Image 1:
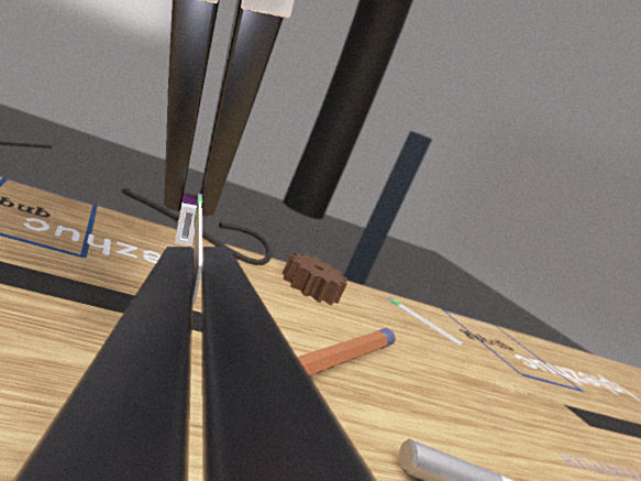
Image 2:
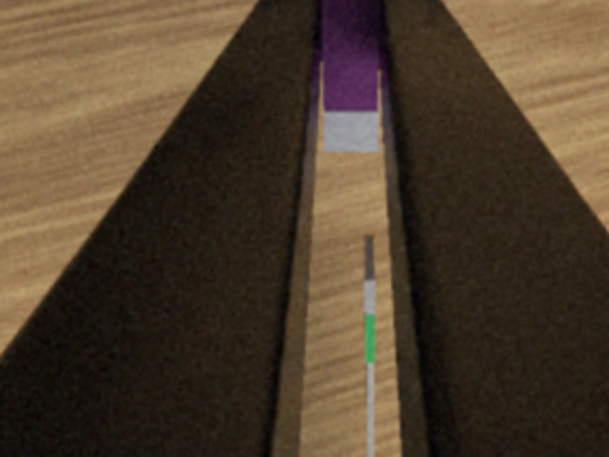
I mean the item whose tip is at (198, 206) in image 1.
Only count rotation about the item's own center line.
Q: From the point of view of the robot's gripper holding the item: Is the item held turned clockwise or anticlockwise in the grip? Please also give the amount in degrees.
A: 9 degrees clockwise
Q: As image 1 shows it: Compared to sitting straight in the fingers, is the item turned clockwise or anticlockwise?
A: Clockwise
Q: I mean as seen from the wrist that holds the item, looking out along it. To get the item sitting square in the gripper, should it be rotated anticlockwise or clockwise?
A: Anticlockwise
